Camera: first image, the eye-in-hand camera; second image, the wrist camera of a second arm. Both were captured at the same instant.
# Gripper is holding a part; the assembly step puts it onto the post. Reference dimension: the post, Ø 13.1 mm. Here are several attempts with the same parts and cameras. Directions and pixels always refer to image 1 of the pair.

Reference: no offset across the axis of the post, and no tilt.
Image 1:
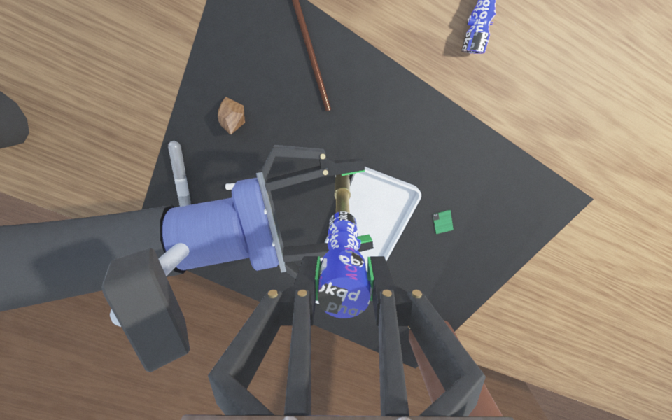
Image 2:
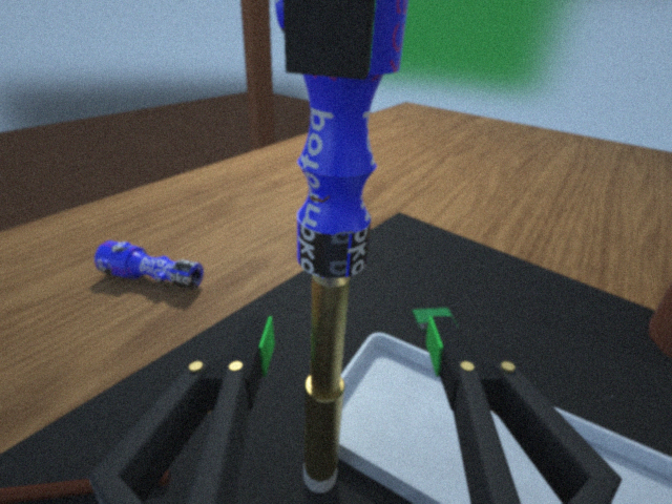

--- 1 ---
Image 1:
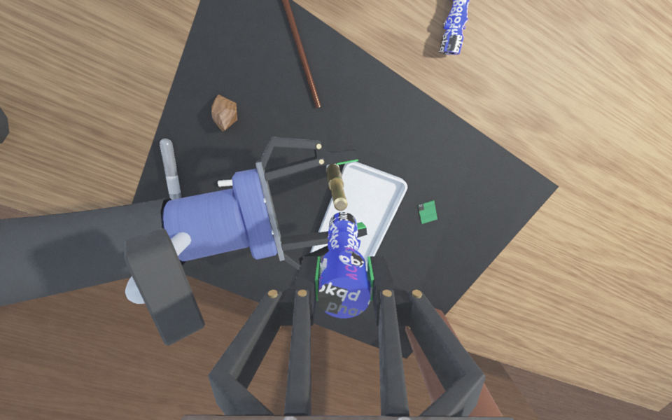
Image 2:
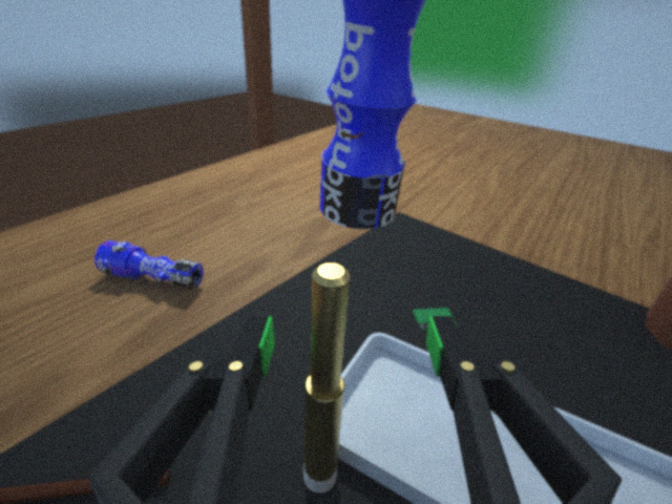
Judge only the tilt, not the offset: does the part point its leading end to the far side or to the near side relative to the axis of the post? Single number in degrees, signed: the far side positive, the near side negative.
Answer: -1

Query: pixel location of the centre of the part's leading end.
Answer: [342, 224]

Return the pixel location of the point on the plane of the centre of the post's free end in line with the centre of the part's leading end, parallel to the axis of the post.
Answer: [340, 212]

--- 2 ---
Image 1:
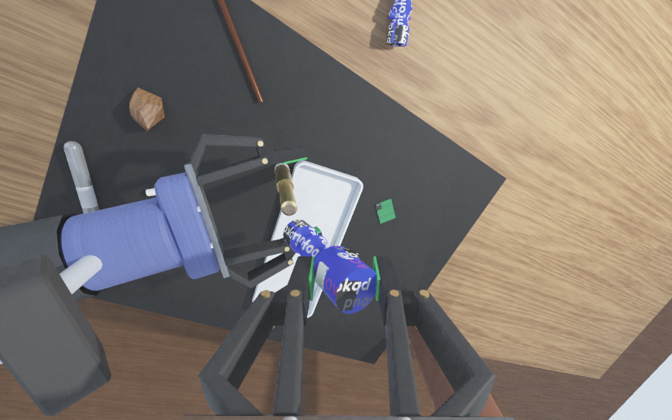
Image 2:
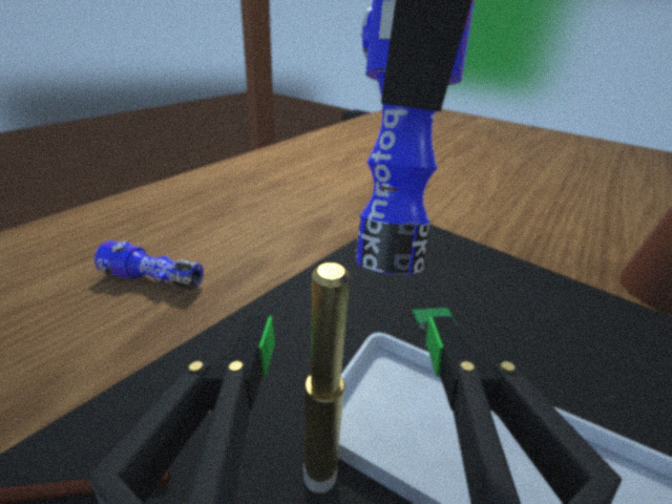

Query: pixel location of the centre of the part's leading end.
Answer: [296, 232]

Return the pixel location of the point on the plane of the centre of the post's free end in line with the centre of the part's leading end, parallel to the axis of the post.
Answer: [296, 230]

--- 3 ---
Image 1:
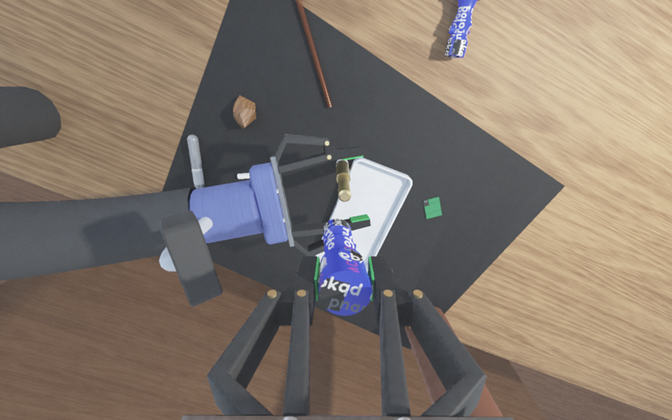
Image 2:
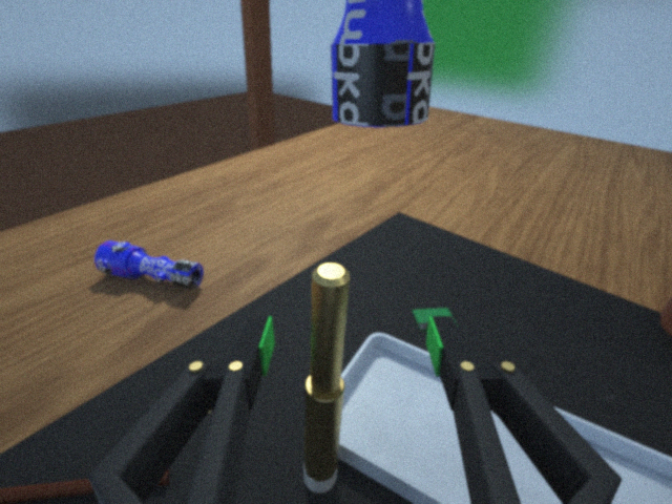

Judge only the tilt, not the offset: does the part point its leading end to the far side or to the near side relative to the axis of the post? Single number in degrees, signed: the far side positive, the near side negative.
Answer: 5

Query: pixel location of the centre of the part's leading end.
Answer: [336, 231]

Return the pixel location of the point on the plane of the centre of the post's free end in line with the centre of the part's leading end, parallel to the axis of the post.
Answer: [336, 207]
